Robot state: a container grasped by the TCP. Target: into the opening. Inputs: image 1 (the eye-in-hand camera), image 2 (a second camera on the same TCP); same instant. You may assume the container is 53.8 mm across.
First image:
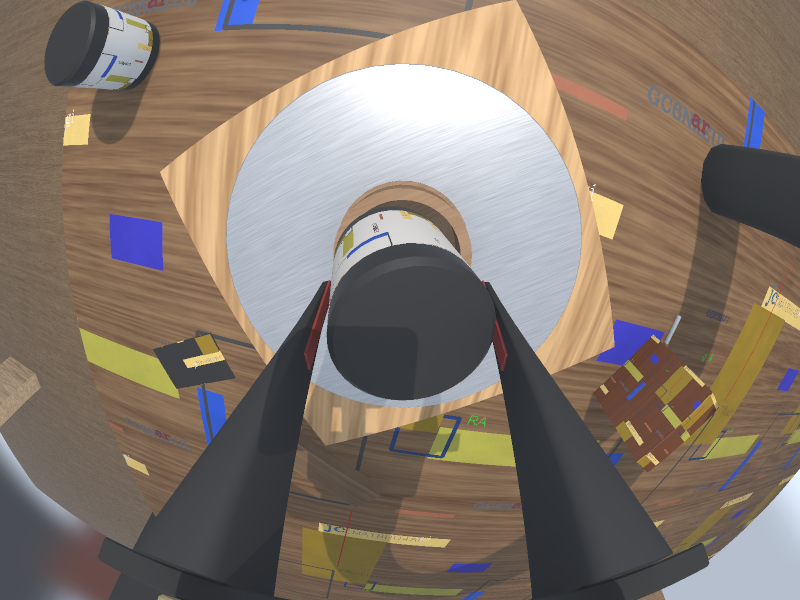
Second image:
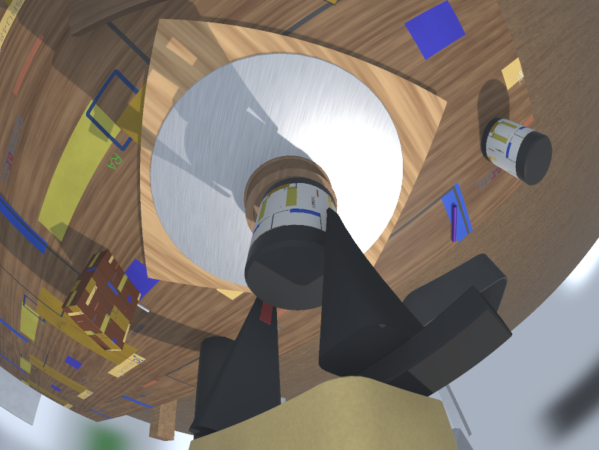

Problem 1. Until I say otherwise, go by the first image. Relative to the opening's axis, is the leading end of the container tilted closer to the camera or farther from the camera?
closer
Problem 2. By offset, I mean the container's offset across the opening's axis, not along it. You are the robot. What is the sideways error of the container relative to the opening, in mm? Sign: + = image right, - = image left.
-5.5 mm
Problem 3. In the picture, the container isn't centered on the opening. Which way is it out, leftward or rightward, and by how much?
Leftward, 5.5 mm
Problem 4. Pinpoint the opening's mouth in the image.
(402, 258)
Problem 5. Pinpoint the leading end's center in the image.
(390, 260)
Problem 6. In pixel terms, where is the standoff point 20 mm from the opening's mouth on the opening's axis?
(401, 271)
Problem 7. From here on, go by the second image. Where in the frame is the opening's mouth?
(292, 212)
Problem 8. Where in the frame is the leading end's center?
(298, 210)
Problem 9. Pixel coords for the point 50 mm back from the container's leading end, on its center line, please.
(296, 259)
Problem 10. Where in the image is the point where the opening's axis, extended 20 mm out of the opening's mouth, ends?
(296, 227)
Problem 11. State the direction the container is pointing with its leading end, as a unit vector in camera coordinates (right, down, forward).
[0.01, -0.60, 0.80]
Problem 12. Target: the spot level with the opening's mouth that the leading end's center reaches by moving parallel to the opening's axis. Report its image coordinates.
(297, 207)
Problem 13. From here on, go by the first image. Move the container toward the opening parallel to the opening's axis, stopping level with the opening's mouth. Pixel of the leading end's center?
(391, 257)
